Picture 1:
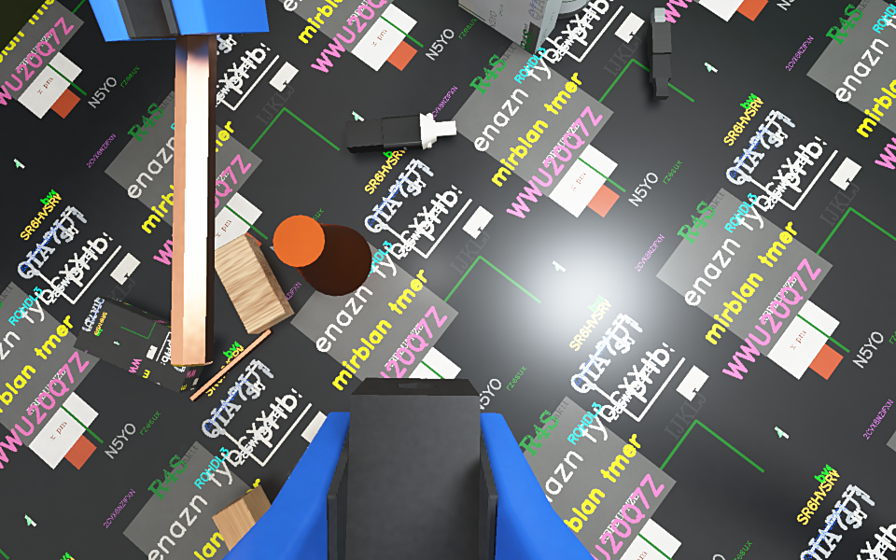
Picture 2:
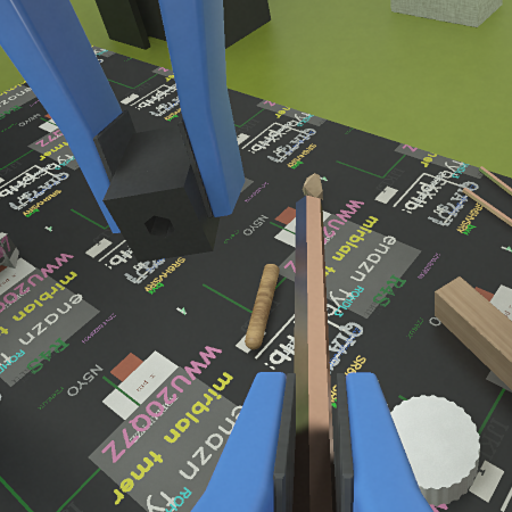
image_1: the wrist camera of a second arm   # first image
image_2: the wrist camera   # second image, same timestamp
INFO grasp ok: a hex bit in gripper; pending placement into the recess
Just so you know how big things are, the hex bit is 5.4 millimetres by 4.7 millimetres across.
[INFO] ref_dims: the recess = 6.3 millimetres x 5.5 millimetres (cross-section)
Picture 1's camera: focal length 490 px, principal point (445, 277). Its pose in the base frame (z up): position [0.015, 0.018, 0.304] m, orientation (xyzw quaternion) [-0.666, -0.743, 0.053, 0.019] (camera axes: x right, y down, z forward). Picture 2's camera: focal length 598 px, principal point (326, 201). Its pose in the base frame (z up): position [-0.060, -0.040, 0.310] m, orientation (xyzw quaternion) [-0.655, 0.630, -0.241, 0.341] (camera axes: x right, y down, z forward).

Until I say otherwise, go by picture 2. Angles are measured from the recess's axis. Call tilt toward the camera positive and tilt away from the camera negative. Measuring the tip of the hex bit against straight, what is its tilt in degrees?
-2°

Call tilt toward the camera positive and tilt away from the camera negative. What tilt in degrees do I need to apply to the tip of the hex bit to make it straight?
+2°

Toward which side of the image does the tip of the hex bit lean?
Left

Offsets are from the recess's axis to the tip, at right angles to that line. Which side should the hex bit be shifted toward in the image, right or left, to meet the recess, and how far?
Left, 28.0 mm

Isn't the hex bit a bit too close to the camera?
Yes

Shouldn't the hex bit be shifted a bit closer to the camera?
No

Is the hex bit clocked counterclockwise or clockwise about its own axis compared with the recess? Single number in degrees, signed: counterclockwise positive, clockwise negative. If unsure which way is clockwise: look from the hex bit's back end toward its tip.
-1
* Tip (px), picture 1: (192, 364)
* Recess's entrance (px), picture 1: (416, 385)
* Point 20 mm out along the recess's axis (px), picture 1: (419, 251)
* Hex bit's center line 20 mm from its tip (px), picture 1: (194, 225)
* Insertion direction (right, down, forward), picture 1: [-0.02, 1.00, -0.08]
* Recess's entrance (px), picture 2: (159, 226)
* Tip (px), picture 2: (309, 205)
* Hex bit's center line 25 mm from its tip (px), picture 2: (311, 303)
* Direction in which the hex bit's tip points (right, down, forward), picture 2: [-0.03, -0.62, 0.78]
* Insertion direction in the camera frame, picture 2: [0.00, -0.64, 0.77]
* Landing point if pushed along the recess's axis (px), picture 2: (309, 195)
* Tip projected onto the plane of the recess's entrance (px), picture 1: (191, 385)
